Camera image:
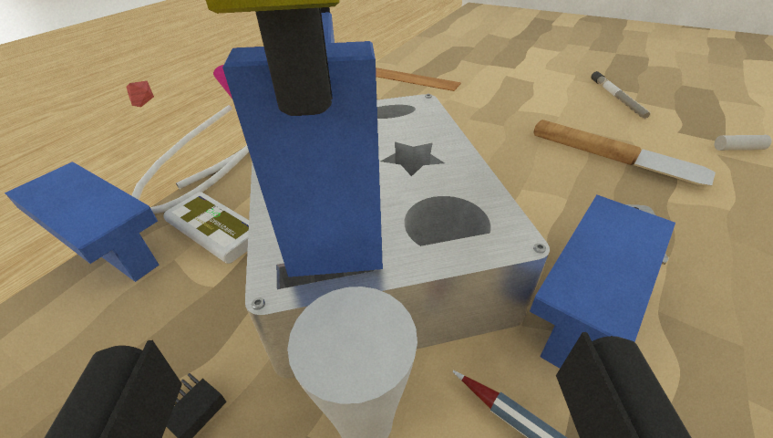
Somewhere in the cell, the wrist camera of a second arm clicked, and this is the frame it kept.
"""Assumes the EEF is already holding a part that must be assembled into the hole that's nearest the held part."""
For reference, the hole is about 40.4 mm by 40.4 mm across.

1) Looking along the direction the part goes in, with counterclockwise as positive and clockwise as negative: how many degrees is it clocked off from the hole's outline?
-8°
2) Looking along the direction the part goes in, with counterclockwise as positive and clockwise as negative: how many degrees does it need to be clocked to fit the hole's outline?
8°
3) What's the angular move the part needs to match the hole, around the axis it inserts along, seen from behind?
8 degrees counterclockwise
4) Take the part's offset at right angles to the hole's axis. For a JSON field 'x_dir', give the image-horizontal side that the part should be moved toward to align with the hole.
left
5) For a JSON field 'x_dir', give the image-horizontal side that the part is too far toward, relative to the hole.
right
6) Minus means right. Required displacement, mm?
6.6 mm
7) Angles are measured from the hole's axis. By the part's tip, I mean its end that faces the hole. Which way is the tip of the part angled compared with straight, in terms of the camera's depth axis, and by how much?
Away from the camera, 2°
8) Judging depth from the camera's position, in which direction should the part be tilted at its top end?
Away from the camera's position
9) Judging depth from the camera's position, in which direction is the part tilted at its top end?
Toward the camera's position
